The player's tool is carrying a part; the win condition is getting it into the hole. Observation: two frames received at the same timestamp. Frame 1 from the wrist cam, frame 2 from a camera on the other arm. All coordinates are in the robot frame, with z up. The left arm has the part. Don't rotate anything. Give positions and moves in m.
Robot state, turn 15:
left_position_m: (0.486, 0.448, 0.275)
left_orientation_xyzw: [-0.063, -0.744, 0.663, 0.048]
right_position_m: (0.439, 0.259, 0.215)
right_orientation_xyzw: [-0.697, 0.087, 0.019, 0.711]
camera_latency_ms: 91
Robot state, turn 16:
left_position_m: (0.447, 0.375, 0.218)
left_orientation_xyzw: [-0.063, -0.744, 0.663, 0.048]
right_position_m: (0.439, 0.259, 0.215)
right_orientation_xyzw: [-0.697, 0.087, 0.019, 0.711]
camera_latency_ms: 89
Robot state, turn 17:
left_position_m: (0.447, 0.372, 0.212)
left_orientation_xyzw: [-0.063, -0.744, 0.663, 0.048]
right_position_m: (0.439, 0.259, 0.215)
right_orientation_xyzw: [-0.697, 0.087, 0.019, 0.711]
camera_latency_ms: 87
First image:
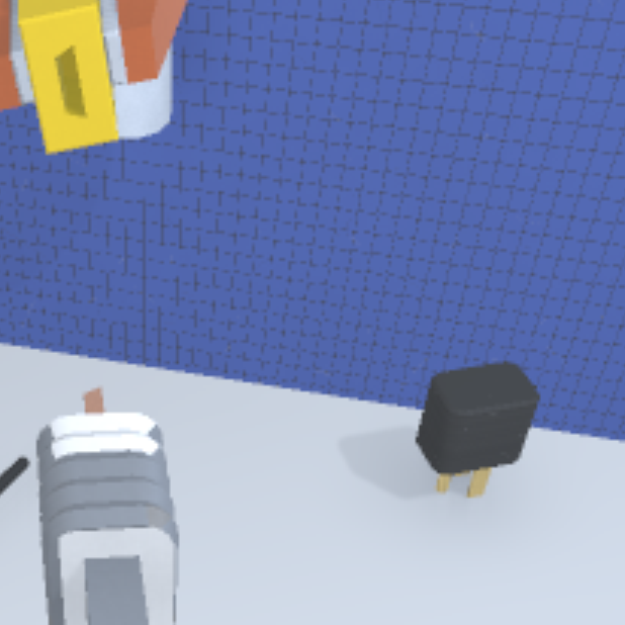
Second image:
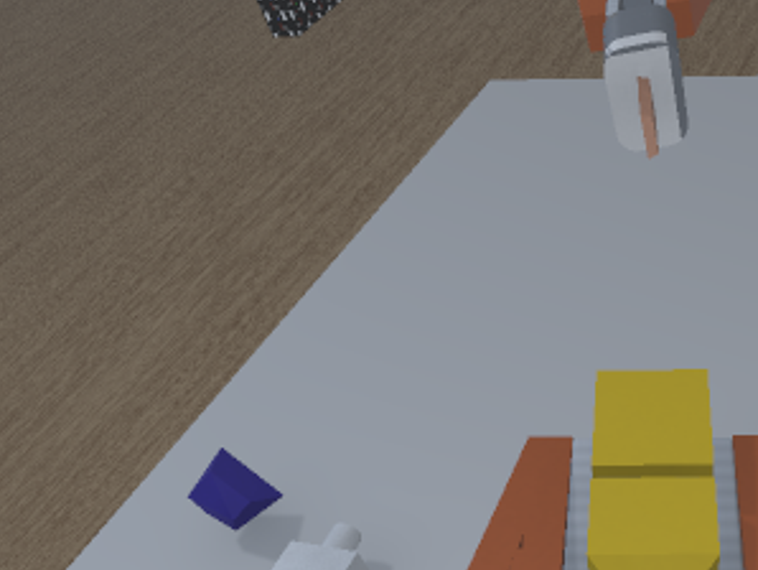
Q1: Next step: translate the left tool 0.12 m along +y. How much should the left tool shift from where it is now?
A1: (0.000, 0.120, 0.000)
